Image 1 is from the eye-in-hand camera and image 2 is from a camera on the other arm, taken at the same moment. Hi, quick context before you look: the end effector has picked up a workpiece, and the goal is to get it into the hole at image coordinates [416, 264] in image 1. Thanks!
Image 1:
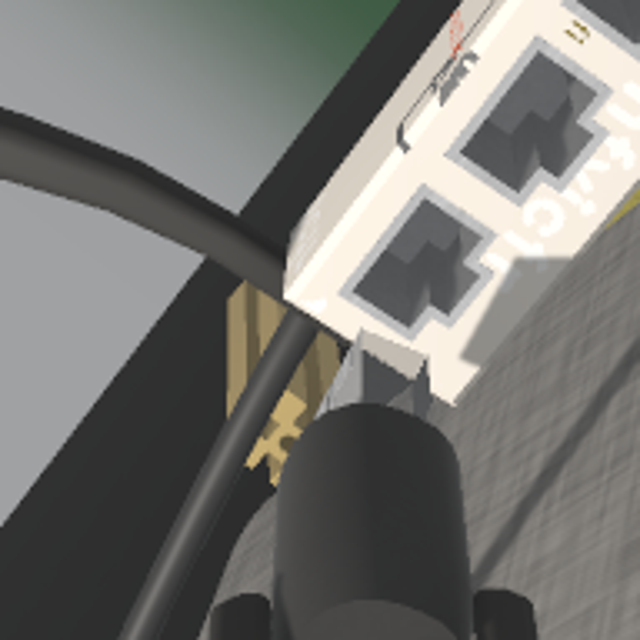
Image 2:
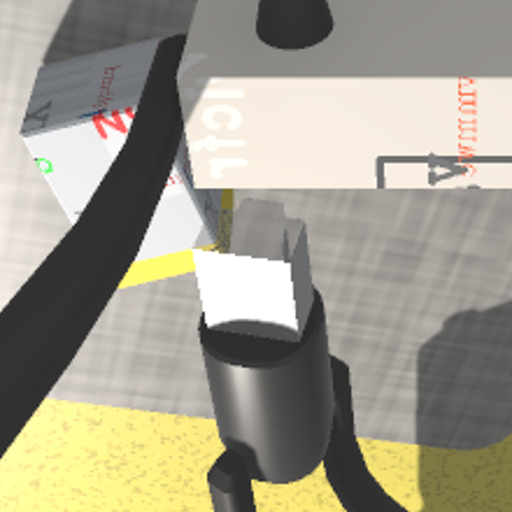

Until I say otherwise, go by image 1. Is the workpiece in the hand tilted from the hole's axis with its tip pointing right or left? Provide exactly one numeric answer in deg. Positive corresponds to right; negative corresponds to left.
-1

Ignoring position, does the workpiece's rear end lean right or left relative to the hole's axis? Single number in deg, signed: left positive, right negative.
-1

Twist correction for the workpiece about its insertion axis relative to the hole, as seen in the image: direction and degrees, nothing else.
clockwise 10°

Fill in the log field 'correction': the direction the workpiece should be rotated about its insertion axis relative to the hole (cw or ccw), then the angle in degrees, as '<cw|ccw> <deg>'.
cw 10

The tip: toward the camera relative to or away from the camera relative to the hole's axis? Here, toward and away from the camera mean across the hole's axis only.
Away

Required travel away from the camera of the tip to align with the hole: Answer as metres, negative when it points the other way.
-0.006
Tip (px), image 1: [366, 392]
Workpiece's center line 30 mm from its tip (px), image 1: [371, 582]
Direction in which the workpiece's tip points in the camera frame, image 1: [-0.01, -0.55, 0.83]
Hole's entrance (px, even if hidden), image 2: [306, 141]
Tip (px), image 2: [248, 233]
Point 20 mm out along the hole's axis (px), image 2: [318, 265]
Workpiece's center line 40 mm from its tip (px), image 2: [279, 433]
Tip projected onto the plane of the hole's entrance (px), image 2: [236, 142]
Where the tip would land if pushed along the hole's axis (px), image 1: [368, 322]

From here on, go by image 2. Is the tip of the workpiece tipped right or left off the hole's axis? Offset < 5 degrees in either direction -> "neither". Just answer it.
neither
